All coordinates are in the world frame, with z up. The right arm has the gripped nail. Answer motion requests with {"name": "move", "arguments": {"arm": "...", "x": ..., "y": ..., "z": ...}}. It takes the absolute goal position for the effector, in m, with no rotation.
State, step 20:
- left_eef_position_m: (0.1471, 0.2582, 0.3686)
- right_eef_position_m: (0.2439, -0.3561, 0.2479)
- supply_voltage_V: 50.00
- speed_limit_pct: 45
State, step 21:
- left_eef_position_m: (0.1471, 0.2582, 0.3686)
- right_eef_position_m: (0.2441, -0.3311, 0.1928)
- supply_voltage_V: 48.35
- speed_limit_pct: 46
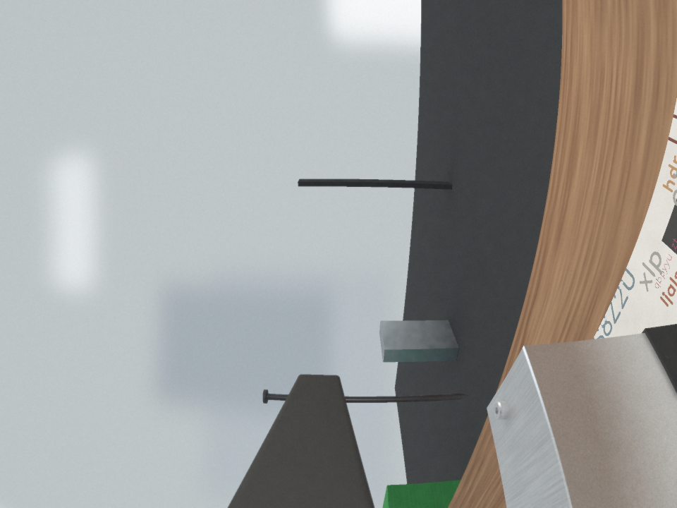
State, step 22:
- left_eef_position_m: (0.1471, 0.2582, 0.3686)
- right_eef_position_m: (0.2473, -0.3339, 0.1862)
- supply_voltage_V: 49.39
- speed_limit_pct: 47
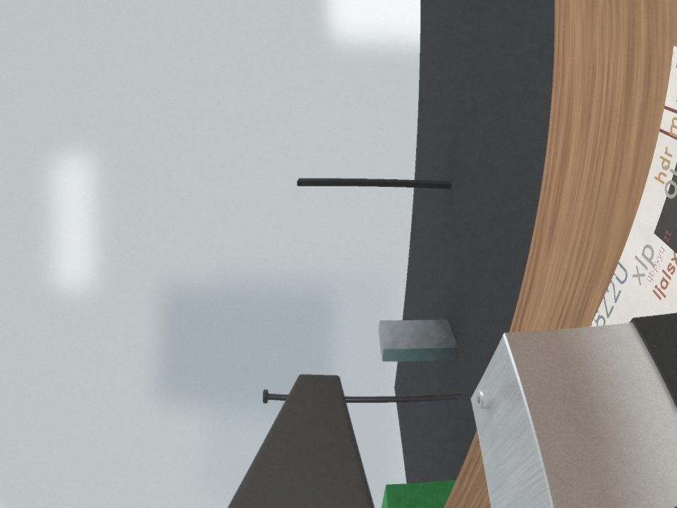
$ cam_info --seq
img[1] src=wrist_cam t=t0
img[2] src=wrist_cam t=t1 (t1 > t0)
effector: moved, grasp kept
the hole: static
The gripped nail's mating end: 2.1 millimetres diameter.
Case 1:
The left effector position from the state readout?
(0.1471, 0.2582, 0.3686)
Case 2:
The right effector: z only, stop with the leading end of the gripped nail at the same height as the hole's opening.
{"name": "move", "arguments": {"arm": "right", "x": 0.2473, "y": -0.3339, "z": 0.1834}}
